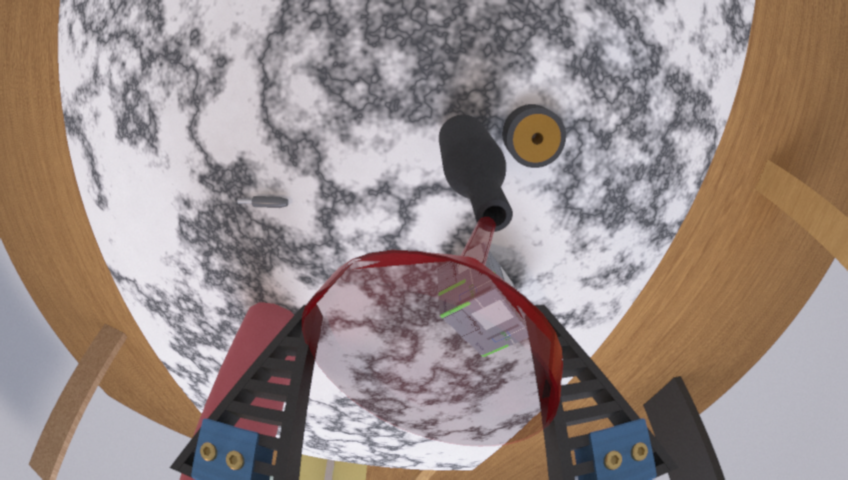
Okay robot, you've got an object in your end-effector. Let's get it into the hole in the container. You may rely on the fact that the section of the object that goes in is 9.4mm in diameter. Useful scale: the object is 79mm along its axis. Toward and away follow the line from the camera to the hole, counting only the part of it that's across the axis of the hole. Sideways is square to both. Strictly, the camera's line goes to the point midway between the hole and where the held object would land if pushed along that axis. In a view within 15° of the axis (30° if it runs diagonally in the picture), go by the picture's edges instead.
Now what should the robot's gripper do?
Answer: Swing the object's back end 18.3 degrees right and 9.1 degrees away from the camera, pivoting on its tip. Move the object 4.3 mm right and 1.6 mm toward the camera. Then slide it straight in.
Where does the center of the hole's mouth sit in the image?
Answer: [494, 216]
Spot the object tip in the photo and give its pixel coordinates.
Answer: [486, 225]
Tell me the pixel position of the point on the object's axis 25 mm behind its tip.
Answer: [473, 258]
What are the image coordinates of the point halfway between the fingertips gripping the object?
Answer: [423, 313]
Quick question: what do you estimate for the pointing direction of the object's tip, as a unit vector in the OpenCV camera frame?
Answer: [0.35, -0.51, 0.78]
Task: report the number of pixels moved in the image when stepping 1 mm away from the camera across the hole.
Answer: 2.0
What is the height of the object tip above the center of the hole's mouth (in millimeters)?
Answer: 1.8
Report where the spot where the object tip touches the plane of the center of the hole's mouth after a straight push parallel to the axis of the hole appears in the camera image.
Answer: [485, 222]
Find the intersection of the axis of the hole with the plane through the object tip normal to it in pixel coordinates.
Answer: [495, 218]
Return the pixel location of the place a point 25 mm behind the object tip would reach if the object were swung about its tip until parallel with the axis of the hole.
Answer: [498, 262]
